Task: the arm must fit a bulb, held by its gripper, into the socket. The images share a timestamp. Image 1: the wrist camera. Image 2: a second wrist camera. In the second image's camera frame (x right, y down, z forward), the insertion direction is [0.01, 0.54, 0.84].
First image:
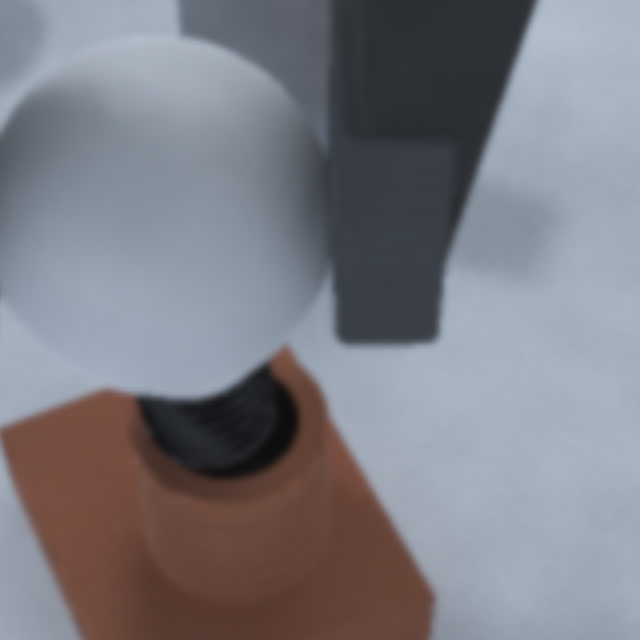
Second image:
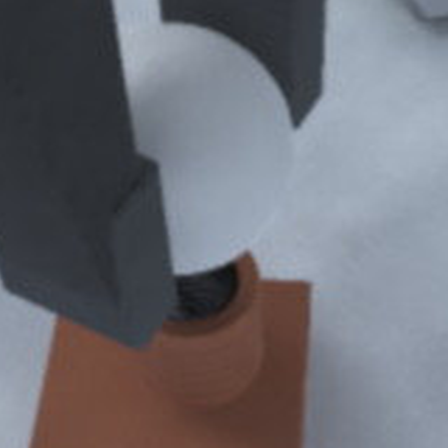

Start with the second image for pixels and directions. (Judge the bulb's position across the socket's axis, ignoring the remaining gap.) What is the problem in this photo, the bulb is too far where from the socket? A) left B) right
A
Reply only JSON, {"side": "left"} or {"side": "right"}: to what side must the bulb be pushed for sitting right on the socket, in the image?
{"side": "right"}
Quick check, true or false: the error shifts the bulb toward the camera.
True
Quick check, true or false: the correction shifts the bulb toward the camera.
False
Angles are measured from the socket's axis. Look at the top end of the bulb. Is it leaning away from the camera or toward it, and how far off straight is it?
Toward the camera, 6 degrees
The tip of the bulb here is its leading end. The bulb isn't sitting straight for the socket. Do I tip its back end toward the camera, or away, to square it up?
Away
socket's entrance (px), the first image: (229, 420)
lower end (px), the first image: (211, 413)
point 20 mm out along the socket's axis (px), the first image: (218, 296)
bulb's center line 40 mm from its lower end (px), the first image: (142, 152)
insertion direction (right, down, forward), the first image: [0.01, 0.54, 0.84]
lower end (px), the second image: (186, 282)
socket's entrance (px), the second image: (190, 280)
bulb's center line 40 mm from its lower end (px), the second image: (166, 106)
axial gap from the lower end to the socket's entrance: 2.0 mm
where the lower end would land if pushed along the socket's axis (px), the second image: (187, 289)
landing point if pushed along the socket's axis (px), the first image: (212, 424)
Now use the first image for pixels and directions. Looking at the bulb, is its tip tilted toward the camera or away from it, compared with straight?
away
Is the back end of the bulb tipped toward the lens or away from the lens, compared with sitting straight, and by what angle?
Toward the lens, 3°
